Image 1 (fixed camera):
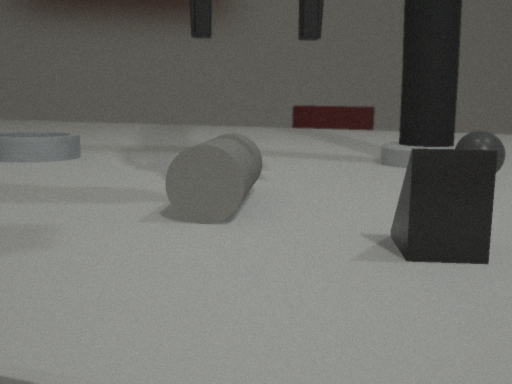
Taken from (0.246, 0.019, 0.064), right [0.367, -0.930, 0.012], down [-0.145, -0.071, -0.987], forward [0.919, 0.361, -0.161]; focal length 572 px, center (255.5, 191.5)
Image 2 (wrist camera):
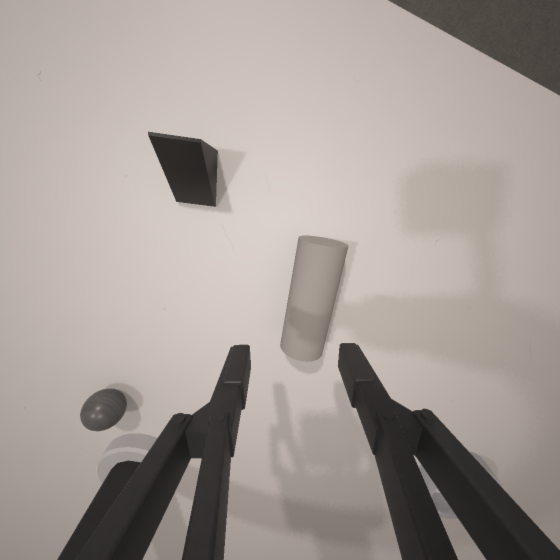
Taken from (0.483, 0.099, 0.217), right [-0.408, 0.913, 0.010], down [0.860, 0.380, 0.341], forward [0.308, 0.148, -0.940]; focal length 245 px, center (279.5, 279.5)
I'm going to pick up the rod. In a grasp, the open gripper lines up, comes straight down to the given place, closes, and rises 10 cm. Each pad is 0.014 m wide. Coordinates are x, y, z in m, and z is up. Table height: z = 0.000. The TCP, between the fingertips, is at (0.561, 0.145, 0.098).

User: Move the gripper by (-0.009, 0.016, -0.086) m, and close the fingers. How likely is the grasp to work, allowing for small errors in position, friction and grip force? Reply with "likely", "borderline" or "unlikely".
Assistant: likely

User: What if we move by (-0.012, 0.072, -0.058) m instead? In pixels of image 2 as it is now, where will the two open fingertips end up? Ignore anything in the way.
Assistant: (343, 330) and (405, 329)

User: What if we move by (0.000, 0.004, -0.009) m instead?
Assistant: (258, 349) and (341, 348)

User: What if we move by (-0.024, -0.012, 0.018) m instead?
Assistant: (241, 333) and (348, 331)

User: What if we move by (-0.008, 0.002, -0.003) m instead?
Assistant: (260, 343) and (347, 342)

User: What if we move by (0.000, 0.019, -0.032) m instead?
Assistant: (280, 337) and (351, 336)

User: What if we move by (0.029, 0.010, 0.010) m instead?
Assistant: (247, 410) and (333, 409)

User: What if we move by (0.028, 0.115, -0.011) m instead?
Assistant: (384, 428) and (454, 427)

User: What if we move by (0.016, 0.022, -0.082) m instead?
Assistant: (275, 321) and (330, 320)
